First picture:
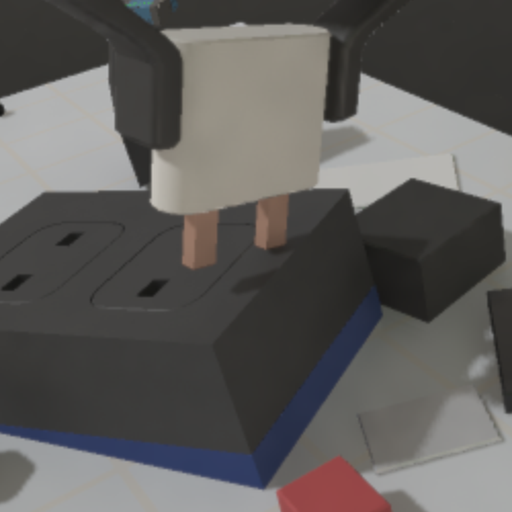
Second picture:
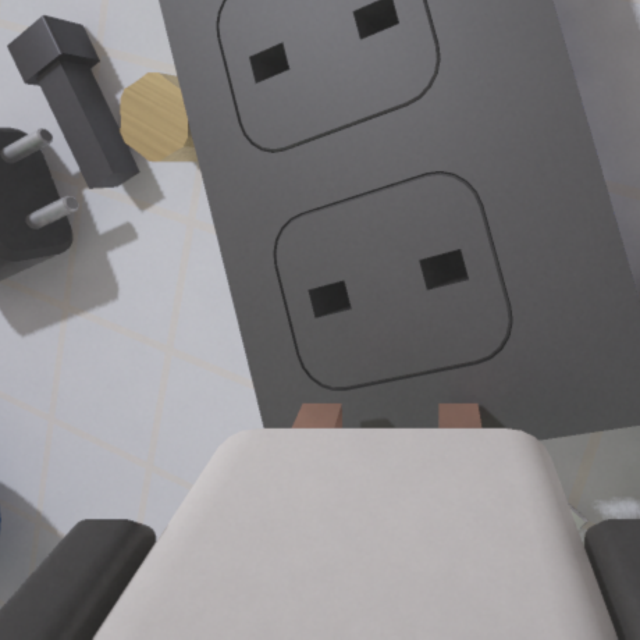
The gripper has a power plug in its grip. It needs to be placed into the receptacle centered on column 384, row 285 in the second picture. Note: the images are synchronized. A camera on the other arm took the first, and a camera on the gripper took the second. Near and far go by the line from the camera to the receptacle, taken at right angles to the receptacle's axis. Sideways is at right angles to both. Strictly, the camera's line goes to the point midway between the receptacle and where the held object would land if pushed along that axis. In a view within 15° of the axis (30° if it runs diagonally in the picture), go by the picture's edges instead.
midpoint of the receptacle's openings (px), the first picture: [178, 263]
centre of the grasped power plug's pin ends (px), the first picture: [235, 255]
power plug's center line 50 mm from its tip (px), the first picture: [247, 45]
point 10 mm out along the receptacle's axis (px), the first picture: [165, 229]
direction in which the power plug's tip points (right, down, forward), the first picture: [-0.11, 0.94, 0.31]
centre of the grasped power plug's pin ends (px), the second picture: [390, 413]
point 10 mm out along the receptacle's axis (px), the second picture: [359, 293]
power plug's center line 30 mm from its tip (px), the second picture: [372, 552]
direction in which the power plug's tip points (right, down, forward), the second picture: [0.00, -0.18, 0.98]
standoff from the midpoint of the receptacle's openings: 5 mm
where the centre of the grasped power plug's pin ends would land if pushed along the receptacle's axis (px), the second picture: [400, 404]
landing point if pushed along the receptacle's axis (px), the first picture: [241, 271]
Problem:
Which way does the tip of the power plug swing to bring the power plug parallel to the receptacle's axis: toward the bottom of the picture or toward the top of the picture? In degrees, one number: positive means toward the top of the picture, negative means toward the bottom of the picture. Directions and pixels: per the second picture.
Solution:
-17
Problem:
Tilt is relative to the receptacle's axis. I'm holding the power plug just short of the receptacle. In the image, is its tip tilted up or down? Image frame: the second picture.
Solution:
Up
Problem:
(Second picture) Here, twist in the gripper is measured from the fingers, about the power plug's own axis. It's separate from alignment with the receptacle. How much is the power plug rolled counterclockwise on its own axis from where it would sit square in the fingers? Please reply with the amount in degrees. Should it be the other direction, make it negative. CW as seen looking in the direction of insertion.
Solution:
0
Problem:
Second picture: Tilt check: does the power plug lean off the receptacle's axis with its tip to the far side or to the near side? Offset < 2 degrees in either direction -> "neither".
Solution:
far side
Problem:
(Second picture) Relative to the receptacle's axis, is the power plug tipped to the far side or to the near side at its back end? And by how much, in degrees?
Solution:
near side, 11 degrees
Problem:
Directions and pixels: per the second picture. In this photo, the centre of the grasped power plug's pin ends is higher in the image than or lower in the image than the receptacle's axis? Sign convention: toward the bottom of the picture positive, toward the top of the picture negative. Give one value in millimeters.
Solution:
19
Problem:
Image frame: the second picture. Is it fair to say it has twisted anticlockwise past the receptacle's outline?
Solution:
No
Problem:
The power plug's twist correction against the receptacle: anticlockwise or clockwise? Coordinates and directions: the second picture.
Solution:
The twist correction is anticlockwise.
